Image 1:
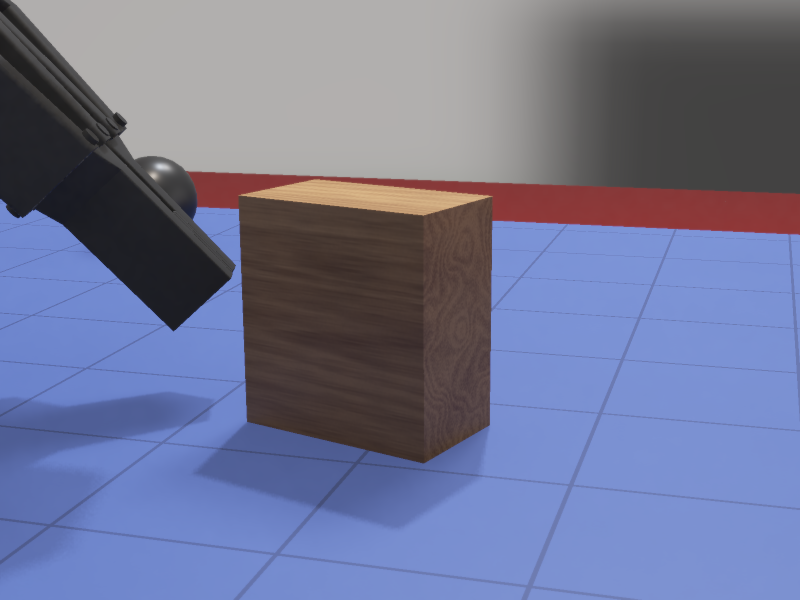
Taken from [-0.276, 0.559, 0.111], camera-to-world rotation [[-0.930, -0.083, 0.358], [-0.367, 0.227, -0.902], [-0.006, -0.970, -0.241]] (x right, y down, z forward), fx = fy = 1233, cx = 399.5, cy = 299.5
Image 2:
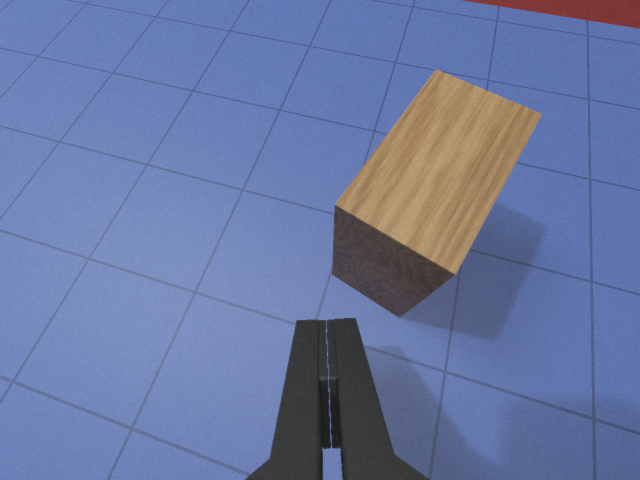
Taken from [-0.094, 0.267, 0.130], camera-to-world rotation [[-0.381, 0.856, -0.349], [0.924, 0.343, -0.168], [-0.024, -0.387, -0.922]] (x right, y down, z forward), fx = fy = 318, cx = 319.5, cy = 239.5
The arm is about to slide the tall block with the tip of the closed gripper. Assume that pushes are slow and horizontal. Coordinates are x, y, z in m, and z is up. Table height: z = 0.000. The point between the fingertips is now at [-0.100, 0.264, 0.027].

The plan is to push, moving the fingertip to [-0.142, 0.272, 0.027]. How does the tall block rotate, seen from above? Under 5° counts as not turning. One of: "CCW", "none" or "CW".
none

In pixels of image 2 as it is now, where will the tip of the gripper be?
[392, 242]

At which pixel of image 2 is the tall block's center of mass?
[415, 211]

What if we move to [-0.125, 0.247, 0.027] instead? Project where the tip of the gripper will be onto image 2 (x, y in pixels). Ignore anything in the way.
[307, 257]
